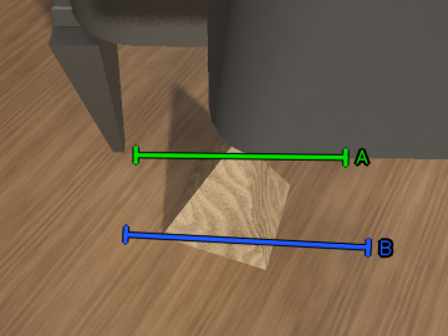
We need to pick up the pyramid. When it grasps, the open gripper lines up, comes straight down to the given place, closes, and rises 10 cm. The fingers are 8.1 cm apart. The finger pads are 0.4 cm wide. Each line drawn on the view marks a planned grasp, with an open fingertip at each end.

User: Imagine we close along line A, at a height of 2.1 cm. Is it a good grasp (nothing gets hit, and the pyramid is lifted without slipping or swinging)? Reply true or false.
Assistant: false
